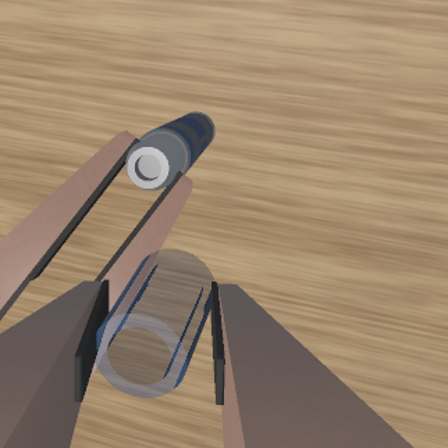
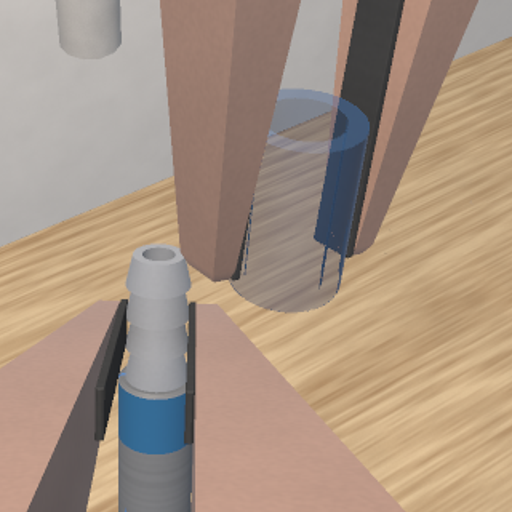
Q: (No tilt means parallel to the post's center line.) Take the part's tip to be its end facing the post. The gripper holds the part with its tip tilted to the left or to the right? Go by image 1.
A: The tip is tilted to the right.
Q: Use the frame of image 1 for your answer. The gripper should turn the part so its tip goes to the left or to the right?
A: So the tip goes to the left.
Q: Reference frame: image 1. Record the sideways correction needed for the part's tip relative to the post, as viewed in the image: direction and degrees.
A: Left, 7.5°
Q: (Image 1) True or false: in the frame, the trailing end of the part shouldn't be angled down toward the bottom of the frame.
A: True
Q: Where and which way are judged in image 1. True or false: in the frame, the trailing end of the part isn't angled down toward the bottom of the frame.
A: False
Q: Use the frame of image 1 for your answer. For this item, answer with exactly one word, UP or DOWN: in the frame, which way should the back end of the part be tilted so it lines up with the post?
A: UP
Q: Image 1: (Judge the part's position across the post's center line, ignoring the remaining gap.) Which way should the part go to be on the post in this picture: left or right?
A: left
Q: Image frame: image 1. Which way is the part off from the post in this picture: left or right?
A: right
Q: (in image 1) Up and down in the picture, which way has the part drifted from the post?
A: Down
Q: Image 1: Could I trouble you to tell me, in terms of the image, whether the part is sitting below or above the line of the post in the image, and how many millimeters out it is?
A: Below, 23.1 mm
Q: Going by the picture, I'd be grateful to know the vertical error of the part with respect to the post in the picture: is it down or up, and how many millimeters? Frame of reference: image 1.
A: Down, 23.1 mm
